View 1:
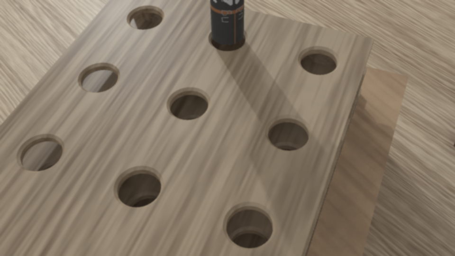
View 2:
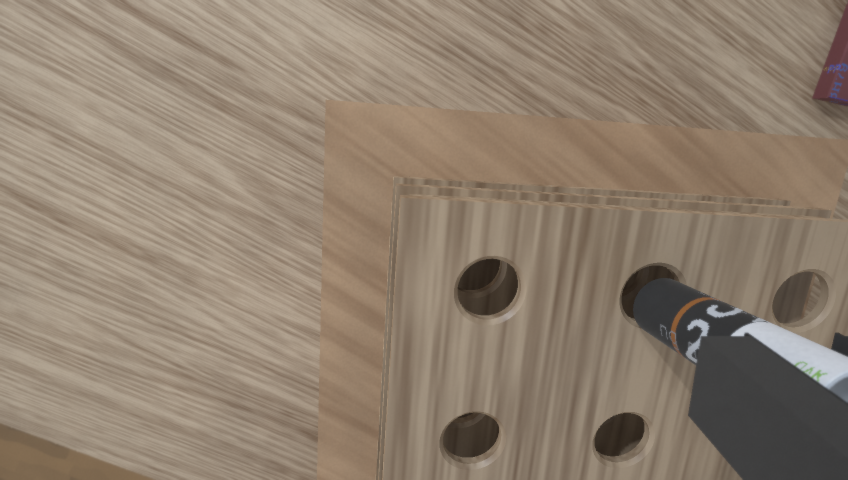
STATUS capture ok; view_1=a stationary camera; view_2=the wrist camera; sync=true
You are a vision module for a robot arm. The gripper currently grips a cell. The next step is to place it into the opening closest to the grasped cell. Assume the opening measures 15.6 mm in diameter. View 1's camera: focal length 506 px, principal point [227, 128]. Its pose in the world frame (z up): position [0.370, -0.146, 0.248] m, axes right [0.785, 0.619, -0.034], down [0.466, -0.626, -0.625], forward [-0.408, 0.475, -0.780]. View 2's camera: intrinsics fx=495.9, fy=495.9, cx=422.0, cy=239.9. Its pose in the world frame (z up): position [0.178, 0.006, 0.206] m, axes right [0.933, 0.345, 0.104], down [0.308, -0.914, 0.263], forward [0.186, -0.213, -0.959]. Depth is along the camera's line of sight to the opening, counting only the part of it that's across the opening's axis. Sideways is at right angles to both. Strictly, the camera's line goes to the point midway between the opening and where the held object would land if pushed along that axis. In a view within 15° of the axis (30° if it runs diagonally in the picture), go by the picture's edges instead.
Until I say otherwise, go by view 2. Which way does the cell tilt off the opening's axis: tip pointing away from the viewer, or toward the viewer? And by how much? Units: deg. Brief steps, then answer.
If it were straight, the cell would be seen about 38° from end-on
It's seen about 36° from end-on
Its back end leans 38 - 36 = 2° toward the viewer, so its tip points away from the viewer
Answer: away, 2°
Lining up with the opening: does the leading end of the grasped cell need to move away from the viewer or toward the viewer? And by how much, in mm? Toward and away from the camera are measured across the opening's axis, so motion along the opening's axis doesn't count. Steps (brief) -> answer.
View 2: tip at [660, 305], opening at [653, 296]
View 1: tip at [227, 35], opening at [228, 37]
Let g be the gap along the axis, d the offset away from view 2's camera, and s the offset downward in view 2
s ≈ 1.0 mm
In view 2 it looks 2.4 mm out along the axis: 0.61 g + 0.79 d = 2.4
In view 1 it looks 1.0 mm out along the axis: 0.75 g - 0.53 d - 0.39 s = 1.0
Solving: g = 2.6 mm, d = 1.0 mm
Answer: toward, 1.0 mm
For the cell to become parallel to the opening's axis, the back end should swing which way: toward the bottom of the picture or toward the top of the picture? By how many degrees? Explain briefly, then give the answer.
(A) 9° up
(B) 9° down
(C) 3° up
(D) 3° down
Tip at [660, 305]
10 mm back along its center line: [685, 319]
If it were straight, that would be at [685, 323]
The difference has a component of 2.8 px toward the top of the picture
At about 4.51 px/mm, that's 2.8 / 4.51 = 0.6 mm
Its back end leans asin(0.6 / 10) = 3° that way, so its tip points toward the bottom of the picture
Answer: D
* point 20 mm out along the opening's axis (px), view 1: [226, 0]
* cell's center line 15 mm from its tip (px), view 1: [227, 6]
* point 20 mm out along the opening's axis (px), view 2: [705, 331]
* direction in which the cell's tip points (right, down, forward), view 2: [-0.10, -0.19, 0.98]
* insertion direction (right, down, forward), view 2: [-0.10, -0.26, 0.96]
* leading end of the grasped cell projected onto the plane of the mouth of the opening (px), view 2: [654, 301]
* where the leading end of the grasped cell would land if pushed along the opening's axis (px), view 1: [227, 39]
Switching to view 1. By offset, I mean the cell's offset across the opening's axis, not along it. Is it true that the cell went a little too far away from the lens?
No
